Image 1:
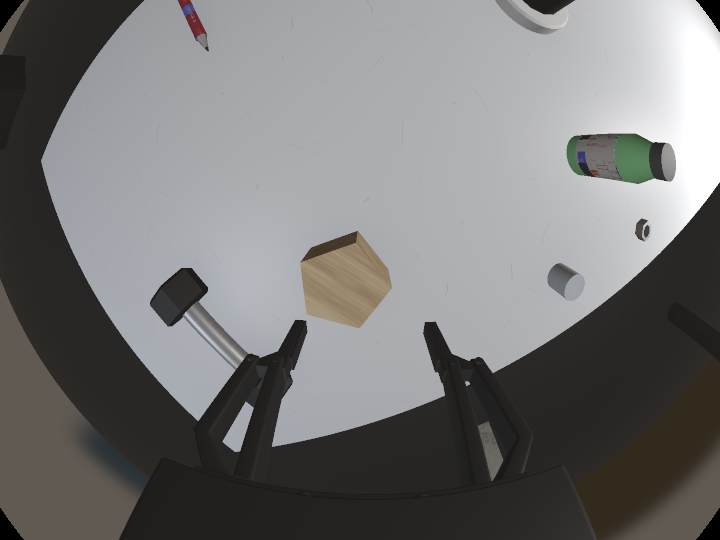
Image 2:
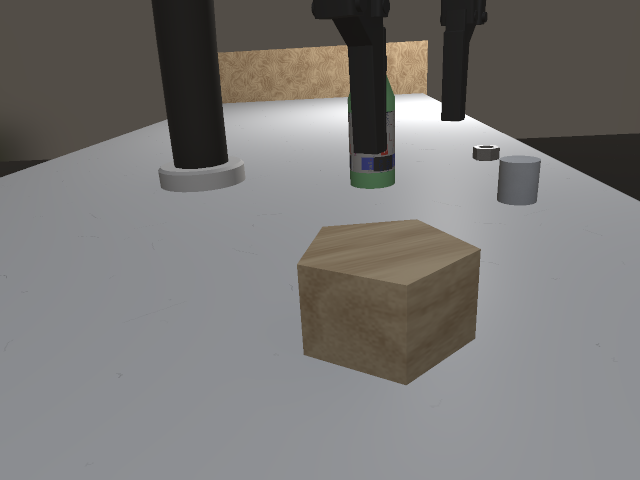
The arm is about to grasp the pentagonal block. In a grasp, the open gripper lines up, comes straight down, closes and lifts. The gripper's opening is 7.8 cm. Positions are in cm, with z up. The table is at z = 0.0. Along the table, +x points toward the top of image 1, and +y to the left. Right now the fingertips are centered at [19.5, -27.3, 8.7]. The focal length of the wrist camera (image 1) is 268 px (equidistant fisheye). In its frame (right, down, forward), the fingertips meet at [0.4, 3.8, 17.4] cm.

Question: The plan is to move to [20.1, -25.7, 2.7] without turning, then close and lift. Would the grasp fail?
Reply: No
